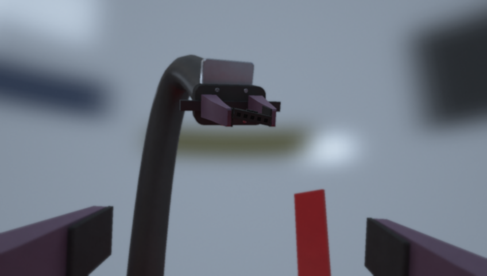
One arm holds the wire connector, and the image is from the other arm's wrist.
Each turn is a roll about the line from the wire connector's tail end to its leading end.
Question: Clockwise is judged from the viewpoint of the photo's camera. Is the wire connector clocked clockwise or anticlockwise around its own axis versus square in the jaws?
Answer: Clockwise
